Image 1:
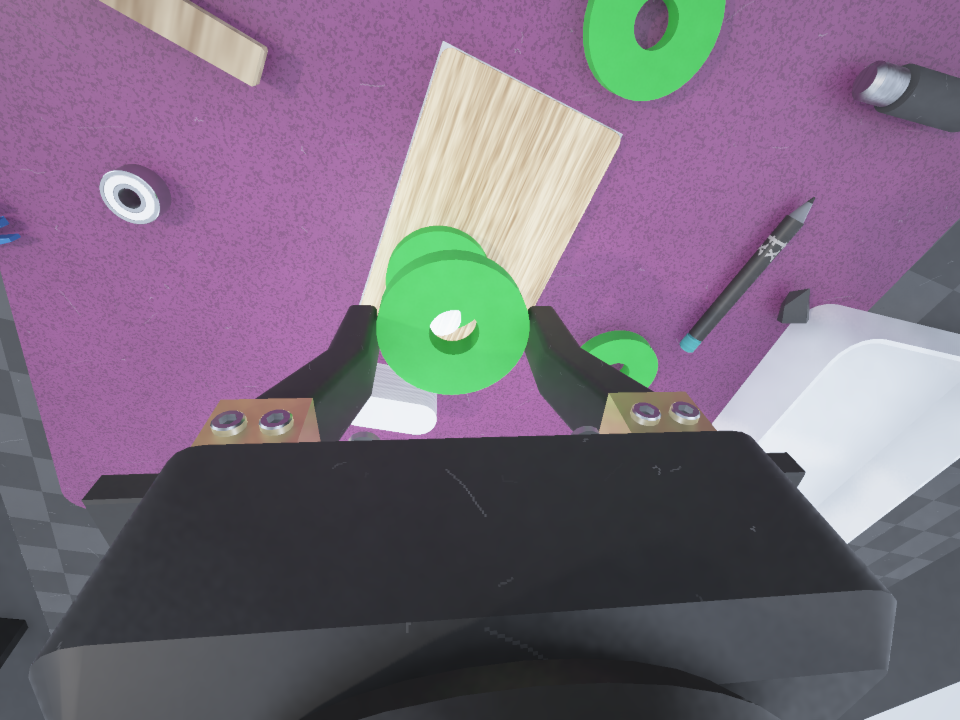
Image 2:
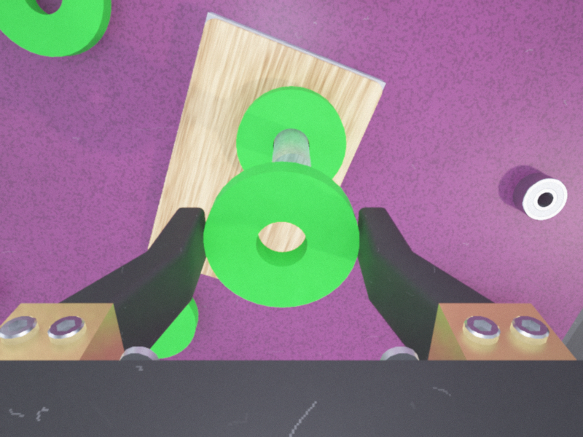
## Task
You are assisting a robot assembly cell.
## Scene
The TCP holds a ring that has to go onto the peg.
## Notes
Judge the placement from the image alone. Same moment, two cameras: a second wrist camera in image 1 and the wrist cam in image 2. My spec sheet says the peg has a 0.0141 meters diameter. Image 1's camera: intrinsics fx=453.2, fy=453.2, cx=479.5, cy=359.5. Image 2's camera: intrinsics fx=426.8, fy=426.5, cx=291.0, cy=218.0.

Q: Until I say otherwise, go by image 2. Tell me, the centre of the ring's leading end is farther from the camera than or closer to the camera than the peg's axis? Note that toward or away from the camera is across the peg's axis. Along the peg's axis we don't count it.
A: Farther
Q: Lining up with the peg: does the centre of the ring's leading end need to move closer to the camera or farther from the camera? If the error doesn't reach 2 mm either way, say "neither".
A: Closer
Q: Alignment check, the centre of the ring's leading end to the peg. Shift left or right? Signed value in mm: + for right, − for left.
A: +2.5
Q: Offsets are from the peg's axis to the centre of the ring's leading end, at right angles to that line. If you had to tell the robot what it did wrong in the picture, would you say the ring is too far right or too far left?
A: I'd say it's too far left.
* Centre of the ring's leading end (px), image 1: (452,319)
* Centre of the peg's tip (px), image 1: (441,318)
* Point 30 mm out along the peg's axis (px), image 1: (444,362)
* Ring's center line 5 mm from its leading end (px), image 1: (453,327)
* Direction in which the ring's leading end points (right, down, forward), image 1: [-0.10, -0.53, 0.84]
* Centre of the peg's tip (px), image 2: (291,173)
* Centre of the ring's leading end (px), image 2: (282,230)
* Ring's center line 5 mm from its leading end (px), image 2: (281,238)
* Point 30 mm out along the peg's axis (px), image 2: (291,210)
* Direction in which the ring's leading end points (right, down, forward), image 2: [0.00, -0.45, 0.90]
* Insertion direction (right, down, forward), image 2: [0.00, -0.45, 0.90]
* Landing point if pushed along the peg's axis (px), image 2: (283,201)
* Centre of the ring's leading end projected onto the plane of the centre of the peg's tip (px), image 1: (449,291)
